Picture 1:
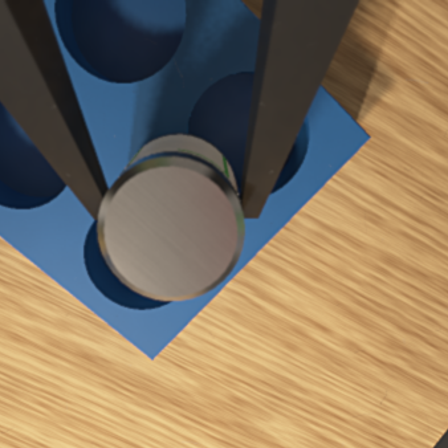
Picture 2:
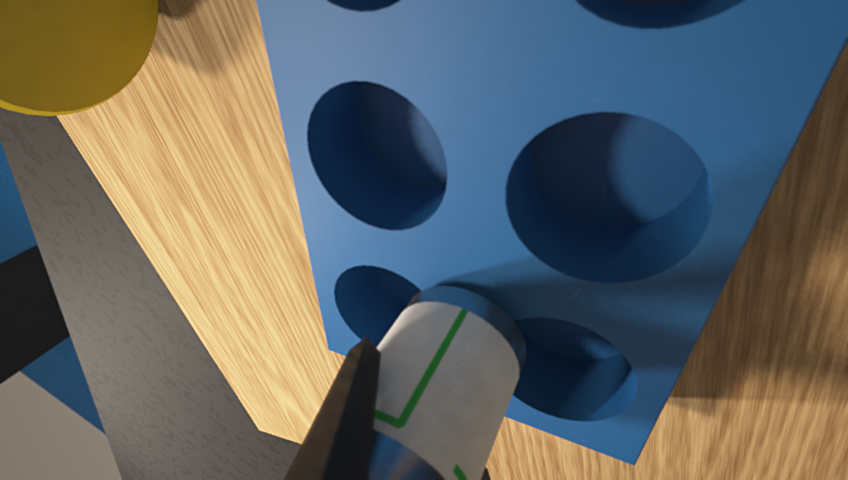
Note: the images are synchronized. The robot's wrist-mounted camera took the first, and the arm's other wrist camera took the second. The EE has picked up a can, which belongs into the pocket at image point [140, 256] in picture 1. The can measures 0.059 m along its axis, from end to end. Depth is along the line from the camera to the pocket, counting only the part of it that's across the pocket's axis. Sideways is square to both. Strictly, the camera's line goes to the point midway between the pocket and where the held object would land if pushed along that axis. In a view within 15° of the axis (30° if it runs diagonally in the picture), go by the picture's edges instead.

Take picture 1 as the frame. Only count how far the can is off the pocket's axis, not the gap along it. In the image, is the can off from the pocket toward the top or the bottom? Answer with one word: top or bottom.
top
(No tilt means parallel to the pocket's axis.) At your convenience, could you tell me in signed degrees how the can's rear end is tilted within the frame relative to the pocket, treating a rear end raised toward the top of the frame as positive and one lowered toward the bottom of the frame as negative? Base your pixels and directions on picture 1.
-2°
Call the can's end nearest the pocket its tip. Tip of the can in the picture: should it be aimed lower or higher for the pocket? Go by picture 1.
lower
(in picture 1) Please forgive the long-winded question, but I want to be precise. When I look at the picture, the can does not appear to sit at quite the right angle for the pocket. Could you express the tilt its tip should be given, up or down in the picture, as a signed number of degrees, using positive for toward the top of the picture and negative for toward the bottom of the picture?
-2°
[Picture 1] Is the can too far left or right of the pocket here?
right
